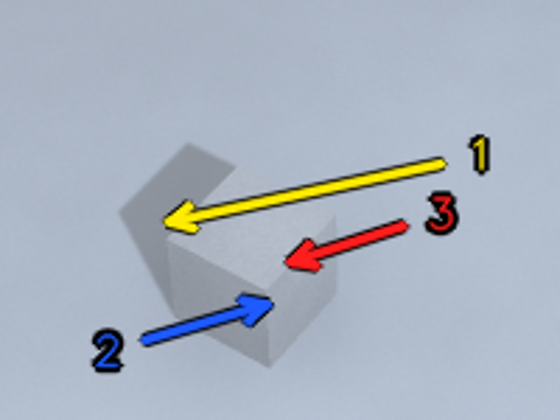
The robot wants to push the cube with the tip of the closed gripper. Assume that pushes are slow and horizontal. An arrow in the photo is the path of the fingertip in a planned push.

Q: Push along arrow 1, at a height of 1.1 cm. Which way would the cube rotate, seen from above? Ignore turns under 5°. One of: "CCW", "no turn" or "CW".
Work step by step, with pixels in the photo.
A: The push goes from (441, 163) to (169, 222).
In the photo, it goes mostly left.
The center of mass is at (254, 266).
The push's line passes above the center of mass.
Pushing left, above the center of mass, turns it counterclockwise.
Answer: CCW
